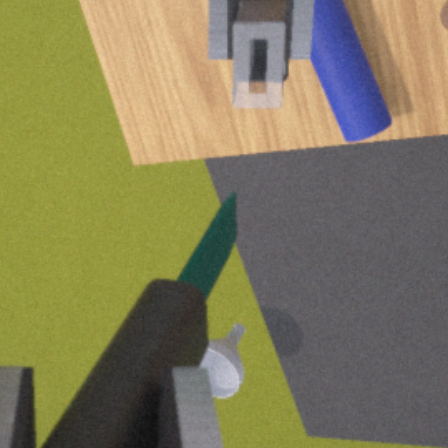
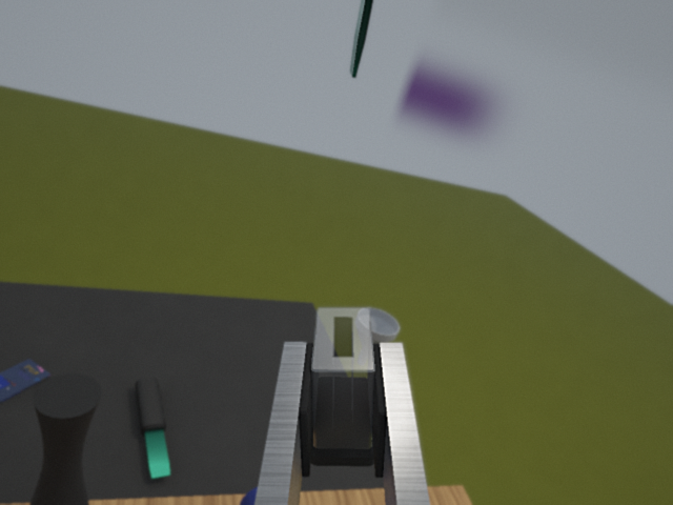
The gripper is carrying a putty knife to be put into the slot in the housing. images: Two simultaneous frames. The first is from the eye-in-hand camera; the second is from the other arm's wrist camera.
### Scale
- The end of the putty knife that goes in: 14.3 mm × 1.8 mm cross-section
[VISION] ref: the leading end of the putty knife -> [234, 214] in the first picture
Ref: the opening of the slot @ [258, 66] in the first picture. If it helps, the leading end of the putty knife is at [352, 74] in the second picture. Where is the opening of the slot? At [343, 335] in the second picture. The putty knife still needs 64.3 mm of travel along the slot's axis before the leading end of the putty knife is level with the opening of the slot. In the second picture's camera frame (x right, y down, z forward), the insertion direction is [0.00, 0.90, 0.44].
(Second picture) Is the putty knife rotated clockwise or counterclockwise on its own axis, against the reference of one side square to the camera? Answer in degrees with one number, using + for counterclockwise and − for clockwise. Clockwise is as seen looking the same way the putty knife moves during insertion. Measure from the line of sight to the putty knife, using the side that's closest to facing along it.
4

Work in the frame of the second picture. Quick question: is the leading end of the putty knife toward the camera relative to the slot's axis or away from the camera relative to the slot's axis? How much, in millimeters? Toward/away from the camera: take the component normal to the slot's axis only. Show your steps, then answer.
The second picture: tip at [352, 74], slot at [343, 335]
The first picture: tip at [234, 214], slot at [258, 66]
Let g be the gap along the axis, d the offset away from the second picture's camera, and s the offset to the right in the second picture
s ≈ 1.8 mm
In the second picture it looks 61.3 mm out along the axis: 0.81 g + 0.59 d - 0.01 s = 61.3
In the first picture it looks 36.7 mm out along the axis: 0.33 g + 0.94 d + 0.1 s = 36.7
Solving: g = 63.7 mm, d = 16.5 mm
Answer: 16.5 mm away

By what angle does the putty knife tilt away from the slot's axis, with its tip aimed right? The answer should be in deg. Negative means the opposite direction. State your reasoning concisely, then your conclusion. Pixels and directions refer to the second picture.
Tip at [352, 74]
10 mm back along its center line: [361, 29]
If it were straight, that would be at [353, 28]
The difference has a component of 8.2 px right
At about 4.37 px/mm, that's 8.2 / 4.37 = 1.9 mm
Its tail end leans asin(1.9 / 10) = 11° that way, so its tip points left
Answer: -11

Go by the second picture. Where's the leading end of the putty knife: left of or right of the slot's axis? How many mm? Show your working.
Tip at [352, 74], slot at [343, 335]
Gap along the axis ≈ 64.3 mm
Pushed straight in, it lands at [349, 303]
Its miss has a component of 6.2 px right
Scale that way ≈ 3.52 px/mm
Offset = 6.2 / 3.52 = 1.8 mm
Answer: 1.8 mm right
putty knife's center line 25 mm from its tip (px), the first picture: [205, 267]
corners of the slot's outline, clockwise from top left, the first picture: [250, 39], [267, 38], [265, 93], [248, 93]
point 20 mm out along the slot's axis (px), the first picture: [254, 90]
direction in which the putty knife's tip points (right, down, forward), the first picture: [0.41, -0.48, 0.77]
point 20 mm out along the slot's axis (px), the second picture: [343, 270]
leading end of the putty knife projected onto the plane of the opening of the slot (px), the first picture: [250, 114]
